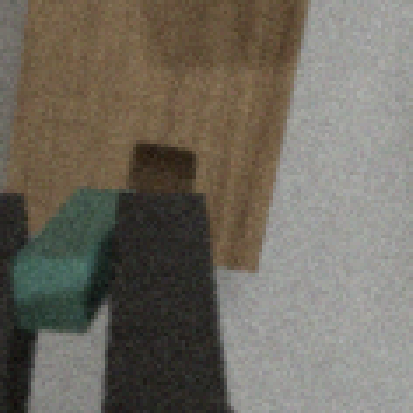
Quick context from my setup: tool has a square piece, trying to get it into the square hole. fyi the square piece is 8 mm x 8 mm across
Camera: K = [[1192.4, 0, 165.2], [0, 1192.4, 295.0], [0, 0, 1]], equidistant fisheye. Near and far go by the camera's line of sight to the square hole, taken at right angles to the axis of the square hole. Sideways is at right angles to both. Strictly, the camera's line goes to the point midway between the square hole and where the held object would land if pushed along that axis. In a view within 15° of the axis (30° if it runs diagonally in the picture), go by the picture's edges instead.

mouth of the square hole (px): [160, 177]
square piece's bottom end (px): [107, 219]
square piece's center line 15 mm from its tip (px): [77, 259]
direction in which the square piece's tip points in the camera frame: [0.18, -0.35, 0.92]
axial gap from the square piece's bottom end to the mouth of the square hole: 16.8 mm
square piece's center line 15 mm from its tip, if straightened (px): [88, 261]
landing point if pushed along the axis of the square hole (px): [124, 180]
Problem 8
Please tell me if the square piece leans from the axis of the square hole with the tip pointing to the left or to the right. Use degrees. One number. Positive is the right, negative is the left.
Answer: 5
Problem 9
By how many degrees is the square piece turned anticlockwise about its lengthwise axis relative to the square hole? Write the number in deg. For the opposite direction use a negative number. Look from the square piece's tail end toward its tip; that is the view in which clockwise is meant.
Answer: 9
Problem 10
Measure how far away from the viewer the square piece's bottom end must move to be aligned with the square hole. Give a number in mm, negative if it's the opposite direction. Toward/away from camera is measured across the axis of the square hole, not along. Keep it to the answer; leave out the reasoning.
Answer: -2.2
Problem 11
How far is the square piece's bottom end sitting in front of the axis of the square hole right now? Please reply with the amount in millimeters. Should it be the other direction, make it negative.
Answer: -2.2
